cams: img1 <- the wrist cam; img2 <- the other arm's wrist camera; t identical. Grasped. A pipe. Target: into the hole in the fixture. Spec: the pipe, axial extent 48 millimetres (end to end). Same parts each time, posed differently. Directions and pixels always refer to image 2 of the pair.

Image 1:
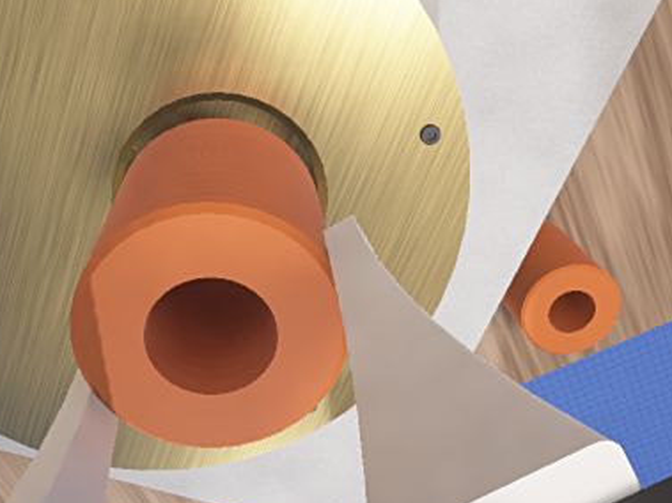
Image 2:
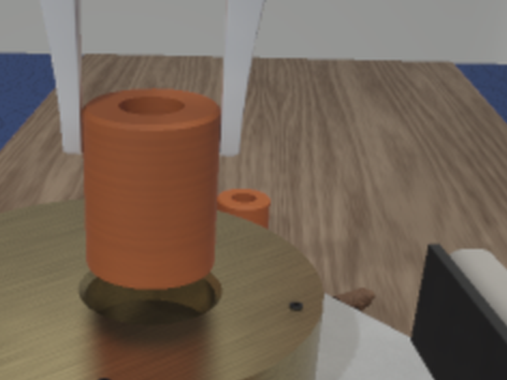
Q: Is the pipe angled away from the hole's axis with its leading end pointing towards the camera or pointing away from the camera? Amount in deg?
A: 0.0°
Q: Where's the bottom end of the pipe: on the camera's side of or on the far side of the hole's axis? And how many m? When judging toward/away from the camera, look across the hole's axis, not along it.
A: 0.000 m
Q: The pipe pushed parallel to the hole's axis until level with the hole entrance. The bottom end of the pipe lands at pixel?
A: (150, 287)
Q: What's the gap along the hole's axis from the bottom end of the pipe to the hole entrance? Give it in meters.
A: 0.010 m

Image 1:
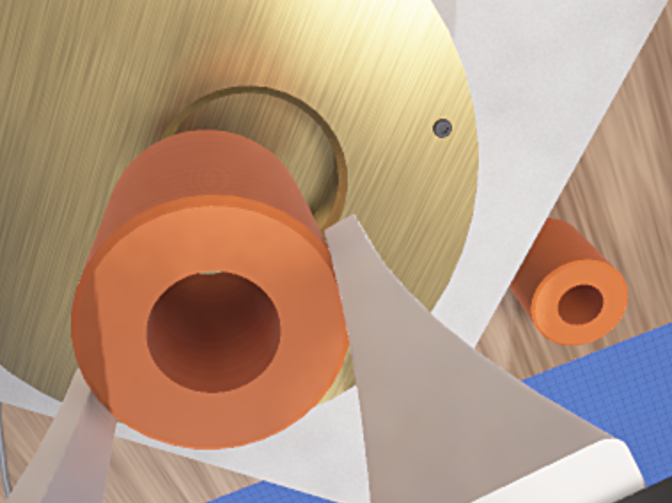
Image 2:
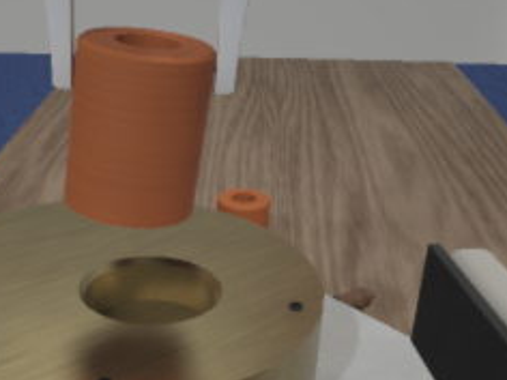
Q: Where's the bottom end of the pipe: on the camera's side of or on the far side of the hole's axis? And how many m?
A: far side, 0.004 m
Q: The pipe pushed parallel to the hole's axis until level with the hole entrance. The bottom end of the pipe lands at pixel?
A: (129, 281)
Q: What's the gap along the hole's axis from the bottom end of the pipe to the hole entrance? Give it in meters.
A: 0.028 m

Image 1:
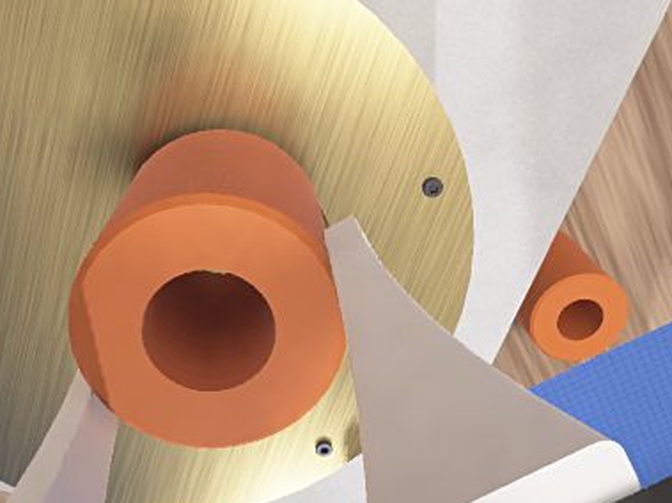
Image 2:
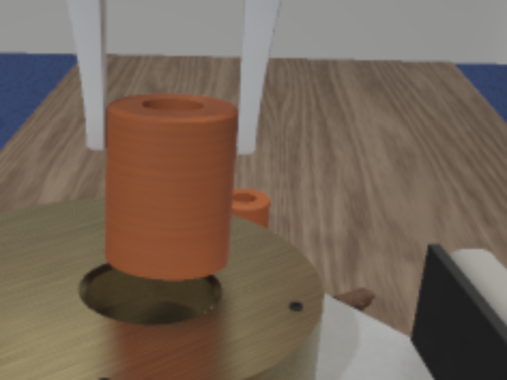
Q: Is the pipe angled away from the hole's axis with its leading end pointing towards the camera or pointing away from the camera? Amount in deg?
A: towards, 5.0°
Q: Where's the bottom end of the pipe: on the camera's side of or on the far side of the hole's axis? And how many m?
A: far side, 0.009 m
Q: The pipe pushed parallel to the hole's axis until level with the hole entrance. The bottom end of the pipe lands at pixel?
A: (166, 275)
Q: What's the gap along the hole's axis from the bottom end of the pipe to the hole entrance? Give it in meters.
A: 0.007 m
